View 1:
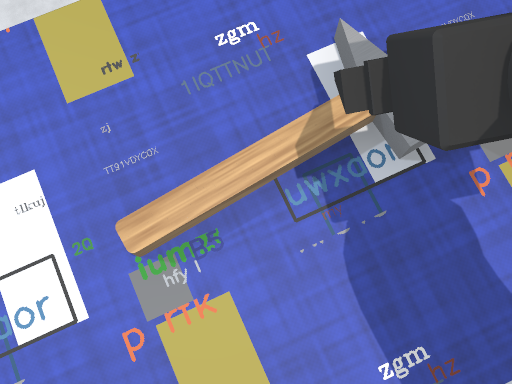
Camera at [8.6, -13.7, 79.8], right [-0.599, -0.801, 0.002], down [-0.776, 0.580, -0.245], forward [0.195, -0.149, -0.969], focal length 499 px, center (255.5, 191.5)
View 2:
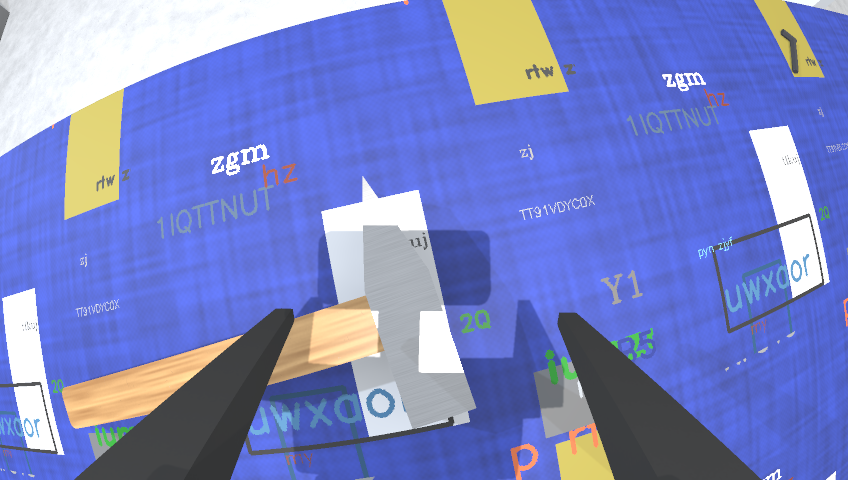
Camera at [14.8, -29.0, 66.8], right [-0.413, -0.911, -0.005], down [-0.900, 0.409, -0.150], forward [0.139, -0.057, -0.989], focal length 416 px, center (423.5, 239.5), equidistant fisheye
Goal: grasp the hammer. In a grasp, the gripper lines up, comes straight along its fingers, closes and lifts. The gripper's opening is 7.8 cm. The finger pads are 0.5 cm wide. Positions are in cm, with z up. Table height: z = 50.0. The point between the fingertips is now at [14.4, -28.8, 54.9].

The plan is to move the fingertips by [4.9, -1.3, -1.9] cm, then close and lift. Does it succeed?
No

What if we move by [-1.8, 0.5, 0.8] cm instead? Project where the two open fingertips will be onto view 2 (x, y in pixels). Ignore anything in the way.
[294, 382] and [574, 384]

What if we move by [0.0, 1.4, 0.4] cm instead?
[250, 331] and [521, 339]
